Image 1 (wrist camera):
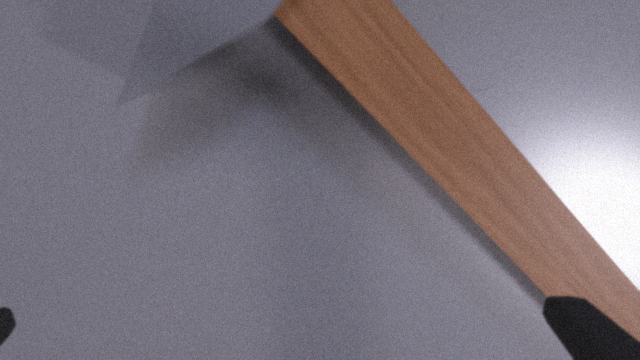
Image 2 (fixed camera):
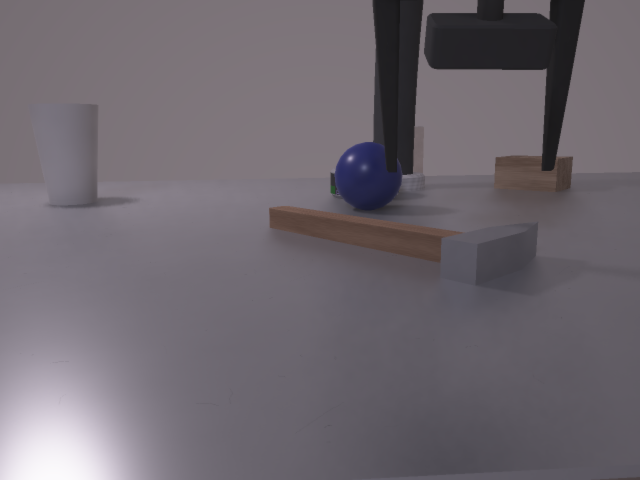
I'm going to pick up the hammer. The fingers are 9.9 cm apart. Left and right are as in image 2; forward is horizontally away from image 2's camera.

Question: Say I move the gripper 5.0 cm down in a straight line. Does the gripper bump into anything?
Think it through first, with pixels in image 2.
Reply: Path of the gripper's tip: (468, 171) to (466, 242)
Height above the table: 5.2 cm to 0.2 cm
After 3.6 cm, a finger hits the hammer at (388, 223).
Answer: Yes.
